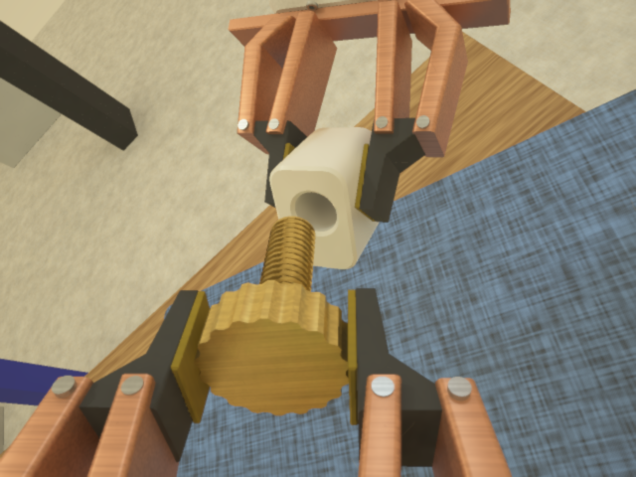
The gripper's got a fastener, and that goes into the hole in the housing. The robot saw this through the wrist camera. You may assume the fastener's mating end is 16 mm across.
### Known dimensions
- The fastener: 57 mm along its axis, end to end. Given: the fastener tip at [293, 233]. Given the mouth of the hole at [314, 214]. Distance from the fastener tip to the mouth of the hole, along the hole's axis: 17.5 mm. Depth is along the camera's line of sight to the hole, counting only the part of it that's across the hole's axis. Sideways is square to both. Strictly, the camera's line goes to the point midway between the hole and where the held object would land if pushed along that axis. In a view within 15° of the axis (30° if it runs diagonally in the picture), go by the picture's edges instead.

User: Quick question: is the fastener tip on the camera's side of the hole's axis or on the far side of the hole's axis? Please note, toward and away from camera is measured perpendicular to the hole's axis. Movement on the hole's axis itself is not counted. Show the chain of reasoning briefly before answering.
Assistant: Tip at [293, 233], hole at [314, 214]
Gap along the axis ≈ 17.5 mm
Pushed straight in, it lands at [313, 208]
Its miss has a component of 4.1 px towards the camera
Scale that way ≈ 2.06 px/mm
Offset = 4.1 / 2.06 = 2.0 mm
Answer: Camera's side
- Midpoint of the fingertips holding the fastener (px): [280, 319]
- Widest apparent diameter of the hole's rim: 46 px
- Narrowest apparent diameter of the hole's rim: 35 px
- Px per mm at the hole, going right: 2.7
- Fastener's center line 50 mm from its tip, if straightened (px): [211, 335]
